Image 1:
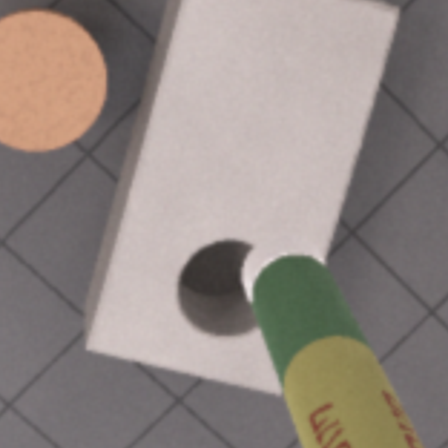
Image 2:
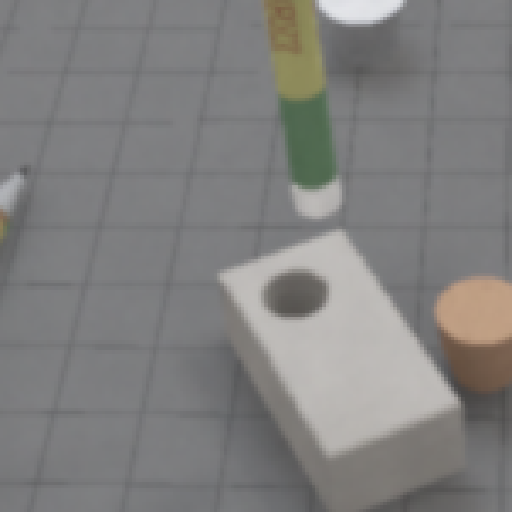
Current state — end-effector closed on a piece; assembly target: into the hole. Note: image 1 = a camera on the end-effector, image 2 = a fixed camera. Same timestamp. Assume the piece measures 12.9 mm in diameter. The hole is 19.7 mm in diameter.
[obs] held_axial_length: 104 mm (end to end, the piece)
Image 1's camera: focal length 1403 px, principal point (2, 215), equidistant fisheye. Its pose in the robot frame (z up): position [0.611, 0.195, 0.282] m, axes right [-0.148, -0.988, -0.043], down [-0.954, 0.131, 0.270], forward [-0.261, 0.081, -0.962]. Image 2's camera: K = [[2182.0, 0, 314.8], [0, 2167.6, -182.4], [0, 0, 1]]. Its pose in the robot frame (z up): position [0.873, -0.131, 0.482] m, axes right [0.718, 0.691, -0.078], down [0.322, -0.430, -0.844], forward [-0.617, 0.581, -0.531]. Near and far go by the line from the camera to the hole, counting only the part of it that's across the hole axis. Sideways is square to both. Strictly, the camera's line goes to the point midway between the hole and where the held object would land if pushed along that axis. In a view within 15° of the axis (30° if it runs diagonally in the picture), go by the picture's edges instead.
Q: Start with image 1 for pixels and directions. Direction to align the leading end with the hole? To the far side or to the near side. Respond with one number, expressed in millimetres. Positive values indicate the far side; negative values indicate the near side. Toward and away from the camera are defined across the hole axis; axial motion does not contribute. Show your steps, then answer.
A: Image 1: leading end at (282, 270), hole at (228, 289)
Image 2: leading end at (318, 203), hole at (295, 293)
Let g be the gap along the axis, d the offset away from image 1's camera, and s the offset to the right in image 1
s ≈ 9.9 mm
In image 1 it looks -0.1 mm out along the axis: 0.34 g + 0.94 d - 0.05 s = -0.1
In image 2 it looks 23.1 mm out along the axis: 0.72 g + 0.39 d - 0.58 s = 23.1
Solving: g = 49.5 mm, d = -17.5 mm
Answer: 17.5
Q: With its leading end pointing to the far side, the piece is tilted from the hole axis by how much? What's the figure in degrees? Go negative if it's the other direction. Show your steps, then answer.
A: If it were straight, the piece would be seen about 20° from end-on
It's seen about 22° from end-on
Its rear end leans 22 - 20 = 2° to the far side, so its leading end points to the near side
Answer: -2
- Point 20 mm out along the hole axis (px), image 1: (240, 325)
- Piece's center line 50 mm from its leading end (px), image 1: (345, 411)
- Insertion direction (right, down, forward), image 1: [0.04, -0.27, 0.96]
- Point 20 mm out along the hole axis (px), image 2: (289, 242)
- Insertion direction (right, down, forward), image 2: [0.08, 0.84, 0.53]
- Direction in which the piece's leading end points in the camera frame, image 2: [0.11, 0.85, 0.51]
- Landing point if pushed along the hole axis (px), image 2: (332, 333)
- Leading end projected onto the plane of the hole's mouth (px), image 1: (243, 189)
